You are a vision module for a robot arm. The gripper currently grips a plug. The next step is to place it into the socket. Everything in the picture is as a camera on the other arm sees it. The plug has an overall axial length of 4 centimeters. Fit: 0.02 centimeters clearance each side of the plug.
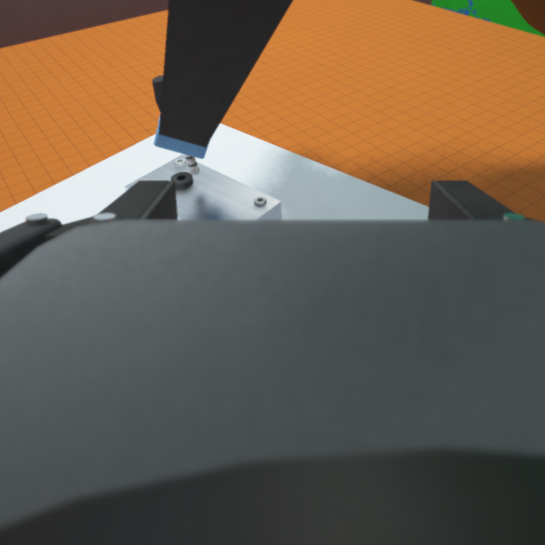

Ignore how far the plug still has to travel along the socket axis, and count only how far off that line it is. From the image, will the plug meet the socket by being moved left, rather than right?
Yes

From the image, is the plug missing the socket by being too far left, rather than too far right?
No

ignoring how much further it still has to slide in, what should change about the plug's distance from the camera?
make it farther

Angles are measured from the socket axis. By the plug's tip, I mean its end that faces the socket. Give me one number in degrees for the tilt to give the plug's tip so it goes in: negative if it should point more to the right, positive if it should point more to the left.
+10°

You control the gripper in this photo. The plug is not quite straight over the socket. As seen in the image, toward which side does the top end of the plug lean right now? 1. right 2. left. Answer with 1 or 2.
2

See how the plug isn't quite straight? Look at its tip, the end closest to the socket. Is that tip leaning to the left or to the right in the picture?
Right
